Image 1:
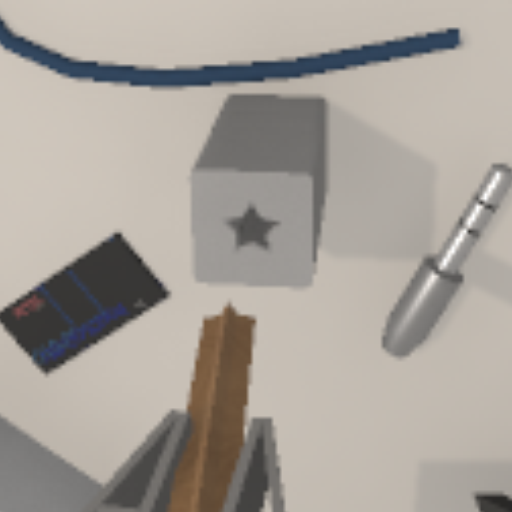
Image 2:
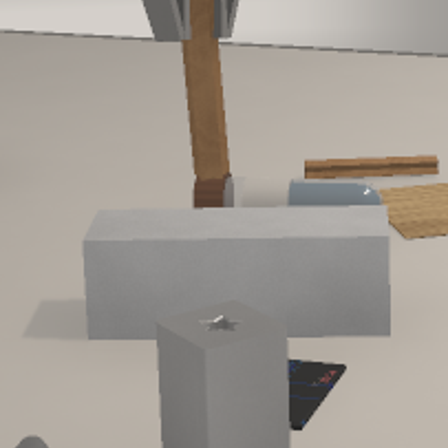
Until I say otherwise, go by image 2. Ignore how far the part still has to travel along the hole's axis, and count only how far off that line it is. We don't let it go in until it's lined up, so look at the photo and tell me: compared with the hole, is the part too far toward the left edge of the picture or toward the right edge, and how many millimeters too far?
Toward the left edge, 0.9 mm

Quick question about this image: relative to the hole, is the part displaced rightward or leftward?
It's displaced leftward.

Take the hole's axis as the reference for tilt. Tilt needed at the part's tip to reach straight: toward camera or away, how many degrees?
Toward, 2°

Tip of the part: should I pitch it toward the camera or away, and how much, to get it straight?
Toward, 2°

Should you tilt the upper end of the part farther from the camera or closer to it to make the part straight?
farther

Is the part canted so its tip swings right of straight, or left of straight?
Right

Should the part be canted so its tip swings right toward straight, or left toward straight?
Left

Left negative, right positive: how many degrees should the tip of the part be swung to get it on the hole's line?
-3°
